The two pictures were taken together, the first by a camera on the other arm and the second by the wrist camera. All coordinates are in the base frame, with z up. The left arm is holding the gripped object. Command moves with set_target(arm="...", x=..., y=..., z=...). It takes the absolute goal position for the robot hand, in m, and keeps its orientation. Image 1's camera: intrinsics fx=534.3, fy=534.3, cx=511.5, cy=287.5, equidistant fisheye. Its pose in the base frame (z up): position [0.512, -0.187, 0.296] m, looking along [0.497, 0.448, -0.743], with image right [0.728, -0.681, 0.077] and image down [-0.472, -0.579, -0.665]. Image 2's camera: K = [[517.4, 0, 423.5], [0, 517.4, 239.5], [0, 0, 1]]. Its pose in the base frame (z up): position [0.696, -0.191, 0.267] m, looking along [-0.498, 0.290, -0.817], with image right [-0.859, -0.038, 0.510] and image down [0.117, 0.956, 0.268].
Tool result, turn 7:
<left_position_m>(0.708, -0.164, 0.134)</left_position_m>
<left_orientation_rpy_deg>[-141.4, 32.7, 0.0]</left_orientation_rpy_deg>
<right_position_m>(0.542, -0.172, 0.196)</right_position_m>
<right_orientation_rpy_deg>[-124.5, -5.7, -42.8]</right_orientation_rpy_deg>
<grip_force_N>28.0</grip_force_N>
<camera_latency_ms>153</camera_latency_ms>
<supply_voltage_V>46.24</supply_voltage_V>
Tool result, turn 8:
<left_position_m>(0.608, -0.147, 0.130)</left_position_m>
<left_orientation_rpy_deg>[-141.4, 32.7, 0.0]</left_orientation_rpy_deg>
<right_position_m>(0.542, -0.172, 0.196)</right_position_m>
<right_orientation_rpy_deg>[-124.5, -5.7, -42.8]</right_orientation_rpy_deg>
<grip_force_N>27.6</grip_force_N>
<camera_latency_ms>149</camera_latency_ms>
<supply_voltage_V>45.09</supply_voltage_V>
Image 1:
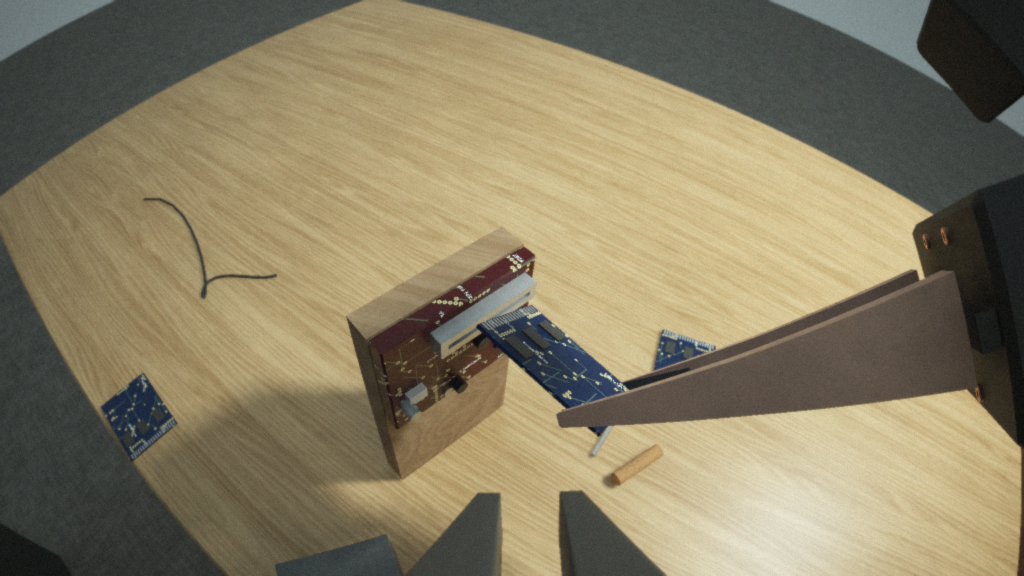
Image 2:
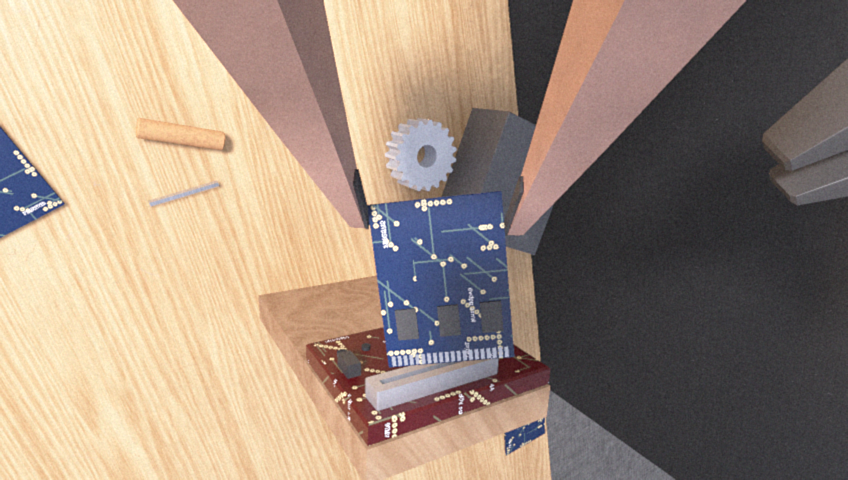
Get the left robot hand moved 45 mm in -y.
set_target(arm="left", x=0.608, y=-0.192, z=0.130)
